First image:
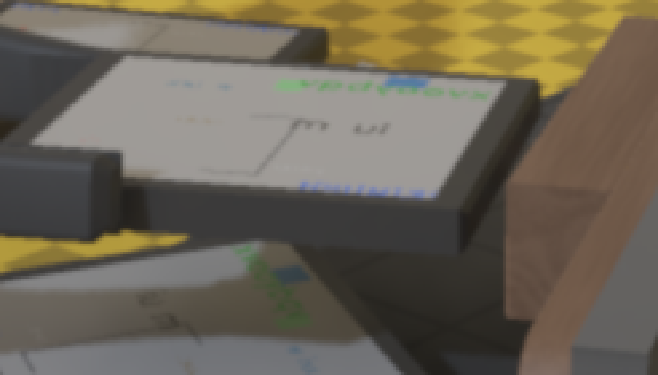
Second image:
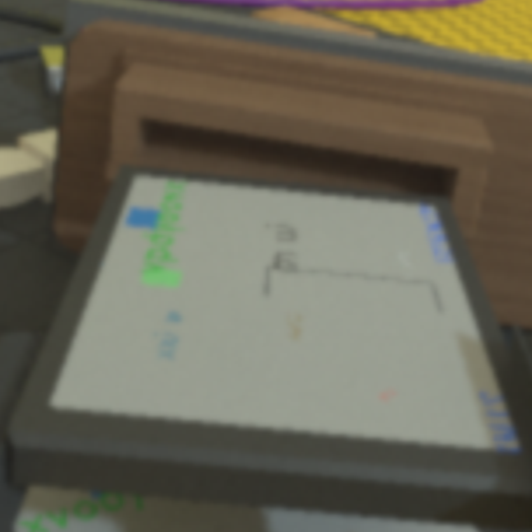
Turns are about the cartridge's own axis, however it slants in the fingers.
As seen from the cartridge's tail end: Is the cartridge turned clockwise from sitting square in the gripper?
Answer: Yes
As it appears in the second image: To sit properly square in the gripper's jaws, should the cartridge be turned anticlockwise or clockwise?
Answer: Anticlockwise
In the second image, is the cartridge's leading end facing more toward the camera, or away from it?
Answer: Away
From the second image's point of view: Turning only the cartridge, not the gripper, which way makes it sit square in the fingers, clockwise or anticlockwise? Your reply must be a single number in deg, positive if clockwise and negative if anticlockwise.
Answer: -6
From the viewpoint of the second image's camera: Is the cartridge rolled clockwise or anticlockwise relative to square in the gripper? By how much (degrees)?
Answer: 6 deg clockwise
